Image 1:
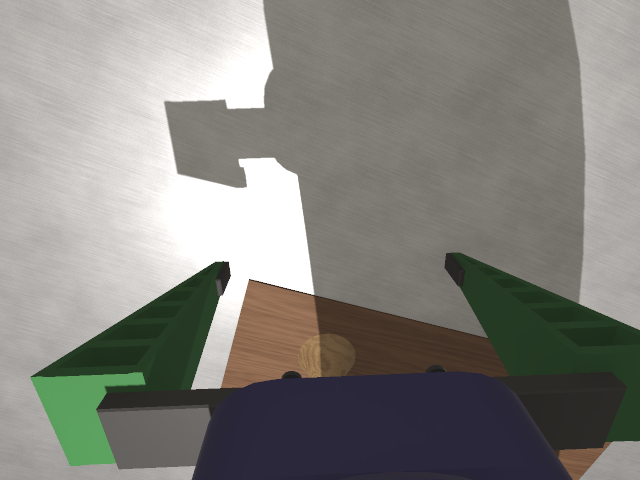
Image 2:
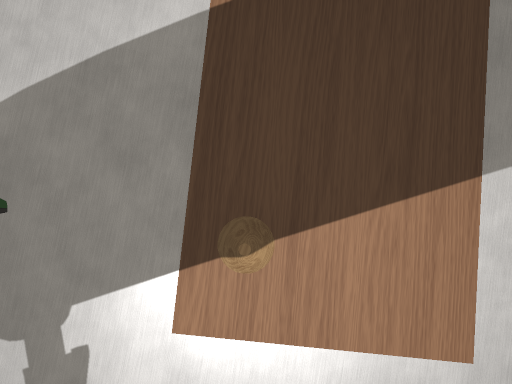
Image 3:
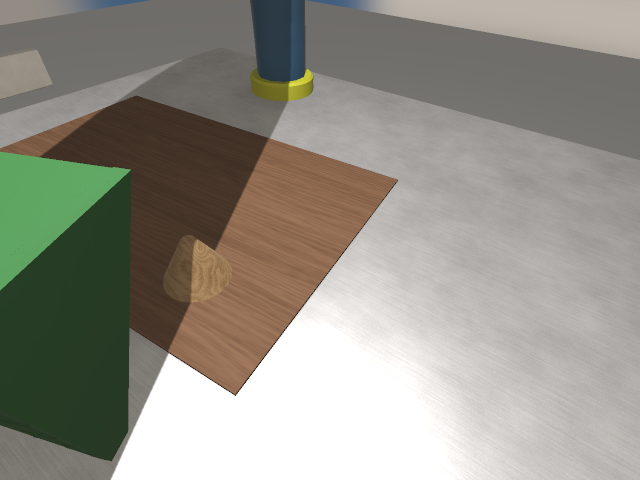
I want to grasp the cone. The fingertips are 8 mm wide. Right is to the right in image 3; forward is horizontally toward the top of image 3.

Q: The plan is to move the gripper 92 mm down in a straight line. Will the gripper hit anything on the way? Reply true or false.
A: true
